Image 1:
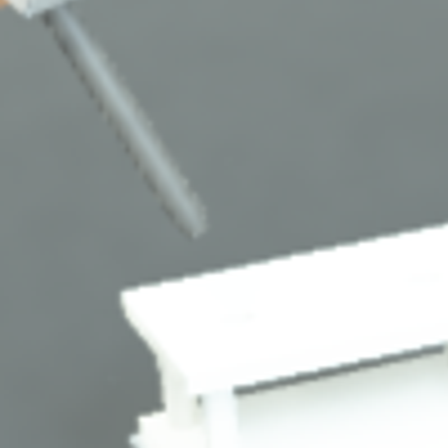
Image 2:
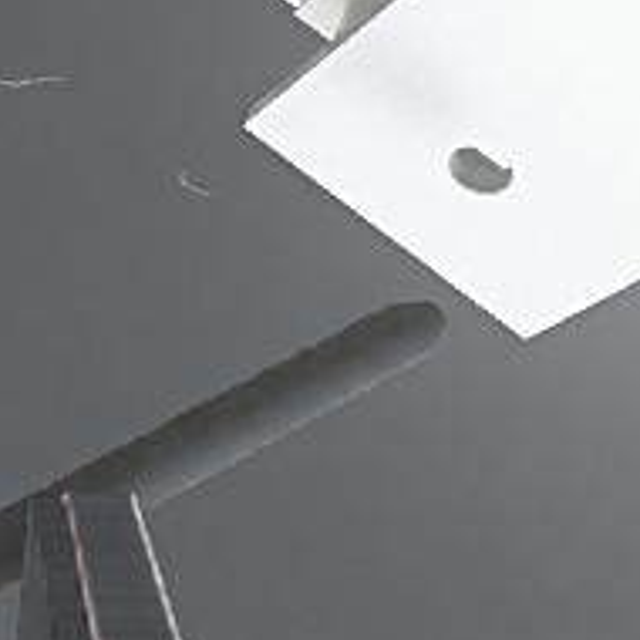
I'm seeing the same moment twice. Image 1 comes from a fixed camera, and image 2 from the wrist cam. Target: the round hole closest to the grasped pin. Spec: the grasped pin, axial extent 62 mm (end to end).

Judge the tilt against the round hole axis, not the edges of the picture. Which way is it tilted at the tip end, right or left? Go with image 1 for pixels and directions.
right

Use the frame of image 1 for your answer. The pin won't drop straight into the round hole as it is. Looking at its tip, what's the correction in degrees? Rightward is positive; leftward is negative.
-26°

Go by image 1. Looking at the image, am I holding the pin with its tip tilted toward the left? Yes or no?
No

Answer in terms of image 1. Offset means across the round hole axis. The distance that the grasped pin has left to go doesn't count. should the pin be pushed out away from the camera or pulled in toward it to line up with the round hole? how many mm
pushed out away from the camera, 3 mm

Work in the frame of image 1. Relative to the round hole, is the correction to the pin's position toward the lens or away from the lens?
Away from the lens

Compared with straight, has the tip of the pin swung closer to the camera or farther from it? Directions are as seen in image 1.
closer

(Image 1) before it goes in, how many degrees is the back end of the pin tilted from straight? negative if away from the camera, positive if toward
-23°

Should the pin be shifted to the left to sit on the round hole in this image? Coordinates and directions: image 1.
No

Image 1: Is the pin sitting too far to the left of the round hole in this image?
Yes

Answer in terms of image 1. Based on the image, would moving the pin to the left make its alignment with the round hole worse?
Yes
